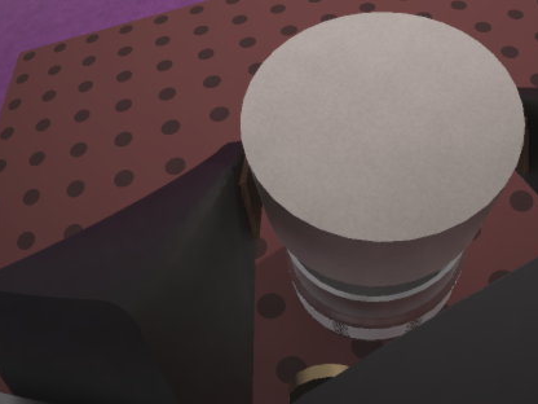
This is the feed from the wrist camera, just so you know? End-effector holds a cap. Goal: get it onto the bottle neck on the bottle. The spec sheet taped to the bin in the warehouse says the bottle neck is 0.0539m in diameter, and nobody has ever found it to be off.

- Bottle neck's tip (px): [376, 212]
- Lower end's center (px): [377, 176]
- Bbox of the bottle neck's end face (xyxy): [285, 142, 467, 296]
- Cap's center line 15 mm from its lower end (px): [380, 144]
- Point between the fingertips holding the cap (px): [370, 140]
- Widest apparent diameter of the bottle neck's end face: 183 px
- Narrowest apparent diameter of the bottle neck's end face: 153 px

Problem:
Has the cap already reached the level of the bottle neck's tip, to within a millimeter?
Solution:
No
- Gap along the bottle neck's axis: 18 mm
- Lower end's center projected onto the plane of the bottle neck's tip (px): [377, 211]
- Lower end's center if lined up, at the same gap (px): [377, 177]

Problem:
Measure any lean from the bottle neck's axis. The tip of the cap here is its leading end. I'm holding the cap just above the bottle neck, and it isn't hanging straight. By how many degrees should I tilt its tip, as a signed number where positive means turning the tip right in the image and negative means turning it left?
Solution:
3°

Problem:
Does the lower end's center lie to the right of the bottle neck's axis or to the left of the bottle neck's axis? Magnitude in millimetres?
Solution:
0 mm

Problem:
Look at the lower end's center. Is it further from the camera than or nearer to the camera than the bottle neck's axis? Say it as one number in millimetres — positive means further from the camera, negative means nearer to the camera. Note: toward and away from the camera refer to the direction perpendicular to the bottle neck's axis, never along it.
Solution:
0

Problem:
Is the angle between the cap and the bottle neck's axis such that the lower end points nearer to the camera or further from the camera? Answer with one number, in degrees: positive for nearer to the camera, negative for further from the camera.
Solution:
-5
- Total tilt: 6°
